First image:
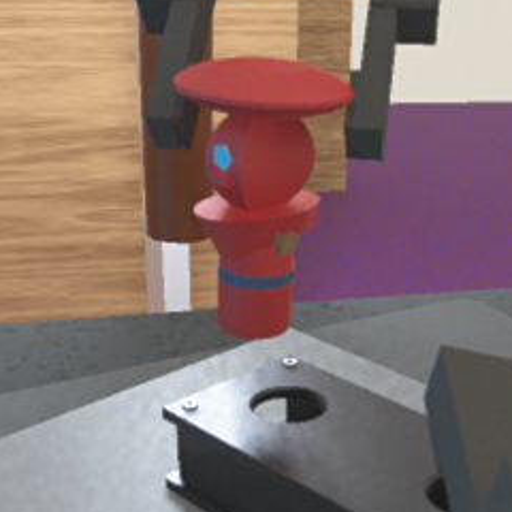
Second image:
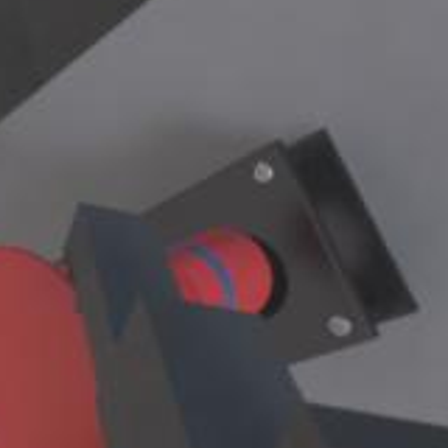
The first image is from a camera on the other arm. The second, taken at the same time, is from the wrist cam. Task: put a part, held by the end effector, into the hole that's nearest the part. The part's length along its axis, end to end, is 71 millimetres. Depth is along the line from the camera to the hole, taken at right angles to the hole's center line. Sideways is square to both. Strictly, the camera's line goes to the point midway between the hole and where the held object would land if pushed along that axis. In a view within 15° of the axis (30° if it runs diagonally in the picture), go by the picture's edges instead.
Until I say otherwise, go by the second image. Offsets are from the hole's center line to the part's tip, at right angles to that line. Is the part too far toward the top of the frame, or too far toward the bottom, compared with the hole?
Too far toward the top
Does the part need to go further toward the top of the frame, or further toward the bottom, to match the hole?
Further toward the bottom
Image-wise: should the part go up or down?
Down
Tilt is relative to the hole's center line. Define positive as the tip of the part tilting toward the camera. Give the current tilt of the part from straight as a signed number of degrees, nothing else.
2
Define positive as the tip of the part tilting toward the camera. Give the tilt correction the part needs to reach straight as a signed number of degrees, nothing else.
-2
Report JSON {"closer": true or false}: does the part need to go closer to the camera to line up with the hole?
{"closer": false}
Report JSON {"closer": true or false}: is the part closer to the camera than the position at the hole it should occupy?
{"closer": true}
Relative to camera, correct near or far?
Far
